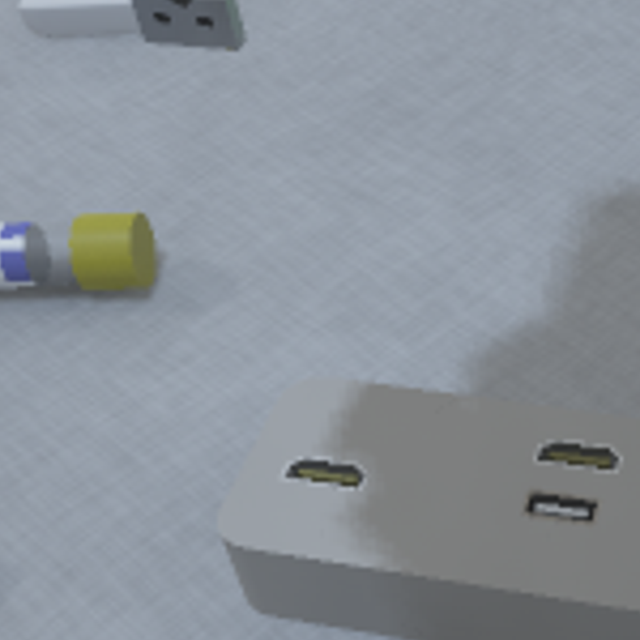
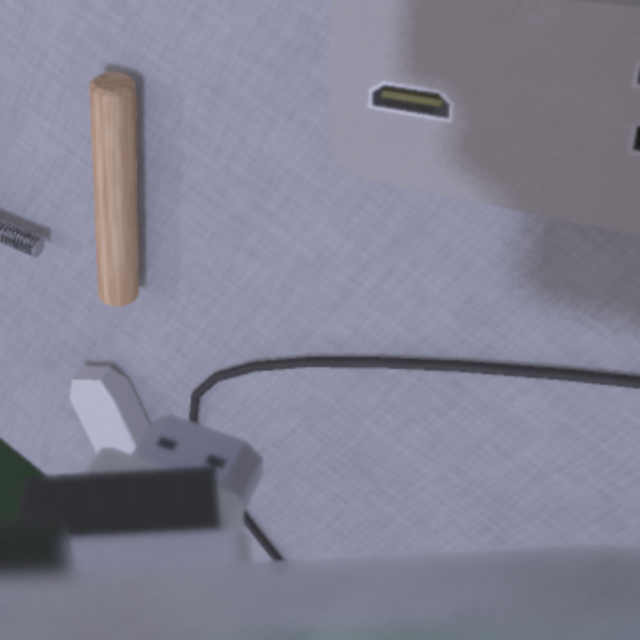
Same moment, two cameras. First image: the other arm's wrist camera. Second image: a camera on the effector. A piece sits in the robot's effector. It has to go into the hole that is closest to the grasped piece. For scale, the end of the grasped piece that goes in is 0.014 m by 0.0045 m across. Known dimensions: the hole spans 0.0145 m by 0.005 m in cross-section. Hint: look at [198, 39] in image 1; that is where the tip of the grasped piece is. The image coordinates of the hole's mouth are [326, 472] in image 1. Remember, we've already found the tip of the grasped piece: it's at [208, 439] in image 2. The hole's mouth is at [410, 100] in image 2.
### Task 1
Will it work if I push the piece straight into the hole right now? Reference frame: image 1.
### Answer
Yes. It's lined up and straight, so push it straight in.
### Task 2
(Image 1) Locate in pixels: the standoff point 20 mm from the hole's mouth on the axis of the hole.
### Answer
[303, 394]
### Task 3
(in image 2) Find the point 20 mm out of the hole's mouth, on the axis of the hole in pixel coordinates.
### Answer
[378, 153]
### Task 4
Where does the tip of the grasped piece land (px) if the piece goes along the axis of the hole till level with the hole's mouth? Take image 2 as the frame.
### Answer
[410, 100]
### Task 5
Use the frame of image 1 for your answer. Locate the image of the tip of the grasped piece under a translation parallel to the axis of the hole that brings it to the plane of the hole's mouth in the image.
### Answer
[326, 472]
